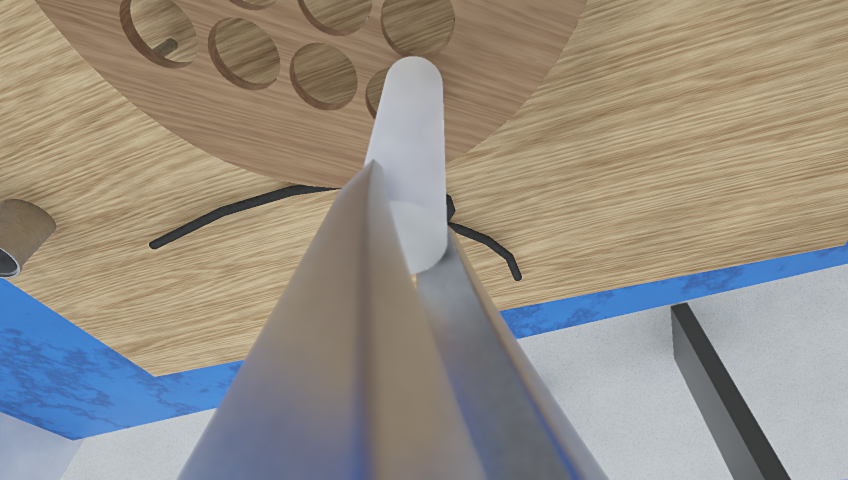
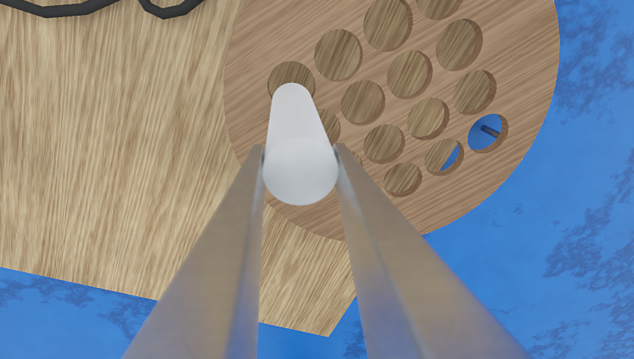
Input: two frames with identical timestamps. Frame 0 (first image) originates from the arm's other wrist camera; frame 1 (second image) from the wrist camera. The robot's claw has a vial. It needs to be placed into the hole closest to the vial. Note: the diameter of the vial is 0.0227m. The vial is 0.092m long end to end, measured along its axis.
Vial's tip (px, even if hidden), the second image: (292, 103)
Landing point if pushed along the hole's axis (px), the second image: (292, 102)
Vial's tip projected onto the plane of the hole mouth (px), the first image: (414, 84)
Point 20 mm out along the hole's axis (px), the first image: (394, 122)
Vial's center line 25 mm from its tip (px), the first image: (411, 112)
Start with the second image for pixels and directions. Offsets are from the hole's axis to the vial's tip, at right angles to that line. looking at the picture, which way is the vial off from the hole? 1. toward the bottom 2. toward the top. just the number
1
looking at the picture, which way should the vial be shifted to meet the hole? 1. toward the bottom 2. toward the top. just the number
2
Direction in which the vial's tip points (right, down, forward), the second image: [-0.10, -0.45, 0.89]
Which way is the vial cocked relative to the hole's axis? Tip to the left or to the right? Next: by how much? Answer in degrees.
1 degree left
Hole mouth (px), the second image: (291, 86)
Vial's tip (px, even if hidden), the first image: (414, 85)
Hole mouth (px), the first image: (397, 99)
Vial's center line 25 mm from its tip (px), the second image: (293, 114)
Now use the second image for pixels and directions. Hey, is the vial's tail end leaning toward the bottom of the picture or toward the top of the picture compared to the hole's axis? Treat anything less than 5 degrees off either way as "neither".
neither
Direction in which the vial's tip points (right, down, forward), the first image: [0.02, -0.67, 0.74]
